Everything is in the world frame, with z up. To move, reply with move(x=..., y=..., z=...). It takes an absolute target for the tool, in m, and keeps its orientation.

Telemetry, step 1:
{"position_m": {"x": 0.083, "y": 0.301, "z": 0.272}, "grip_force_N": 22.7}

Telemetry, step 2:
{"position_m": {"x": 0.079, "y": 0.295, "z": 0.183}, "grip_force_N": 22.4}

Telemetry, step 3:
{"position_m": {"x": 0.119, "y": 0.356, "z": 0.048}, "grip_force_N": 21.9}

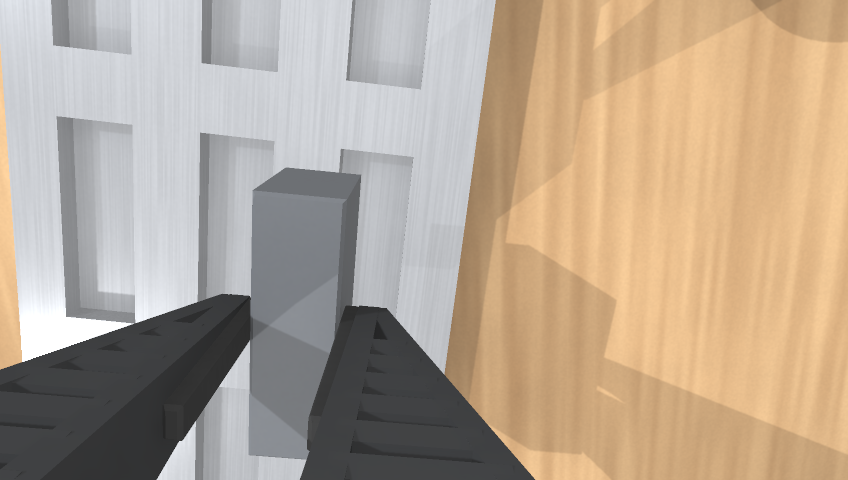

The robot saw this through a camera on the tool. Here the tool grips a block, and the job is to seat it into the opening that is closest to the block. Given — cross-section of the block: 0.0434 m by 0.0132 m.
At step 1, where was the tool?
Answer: {"x": 0.083, "y": 0.301, "z": 0.272}
